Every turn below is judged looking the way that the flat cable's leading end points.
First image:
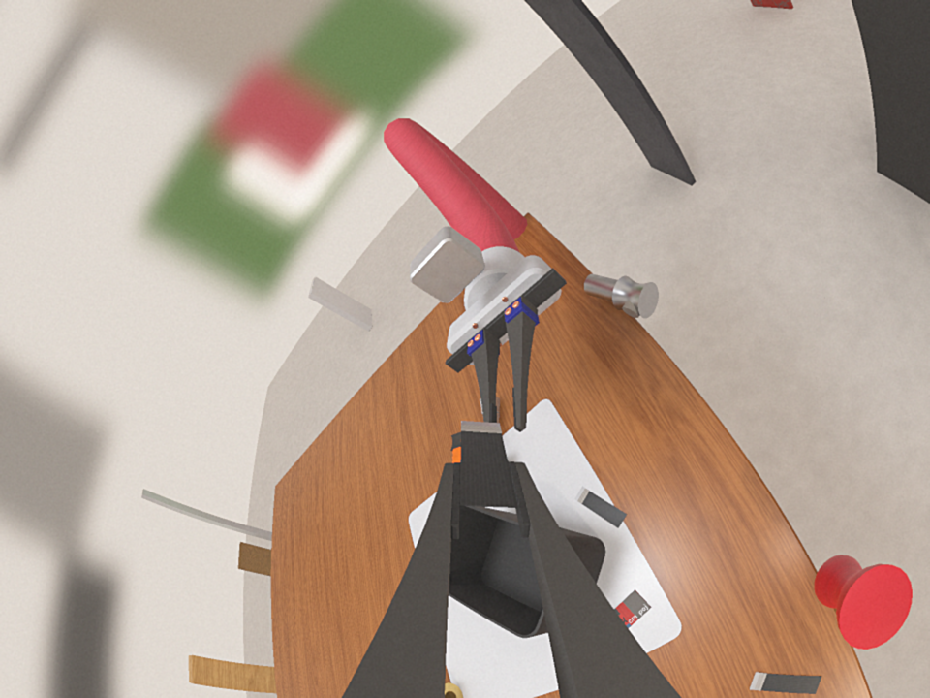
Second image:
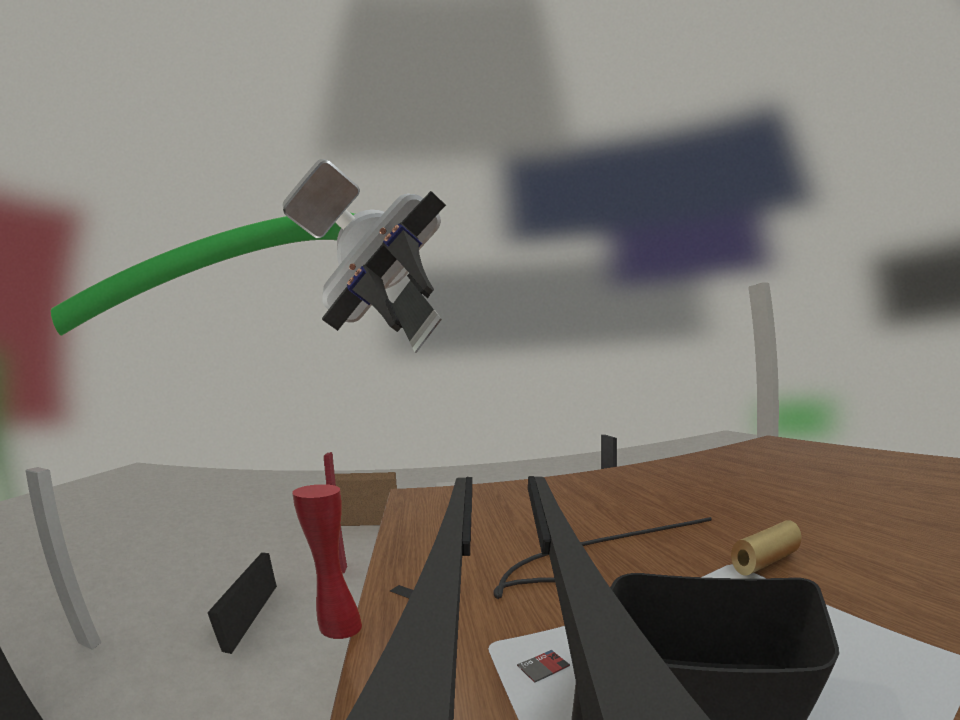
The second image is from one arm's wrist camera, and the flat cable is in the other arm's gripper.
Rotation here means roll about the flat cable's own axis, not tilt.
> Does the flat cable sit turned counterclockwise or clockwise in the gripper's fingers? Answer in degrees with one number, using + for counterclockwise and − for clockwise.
-4
